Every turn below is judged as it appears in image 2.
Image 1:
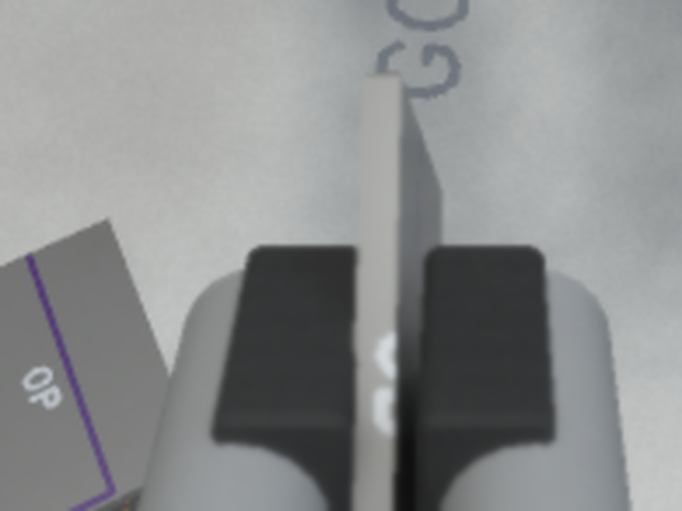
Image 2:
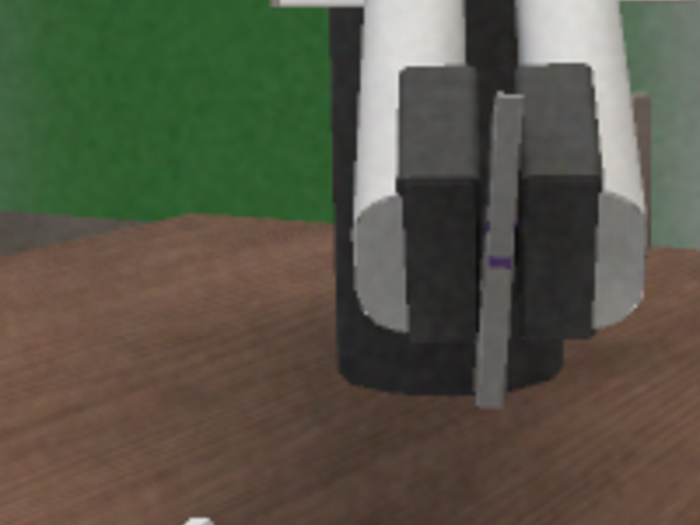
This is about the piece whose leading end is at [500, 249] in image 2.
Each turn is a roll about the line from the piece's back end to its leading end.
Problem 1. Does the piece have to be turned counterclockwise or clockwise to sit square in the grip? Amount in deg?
Counterclockwise, 5°
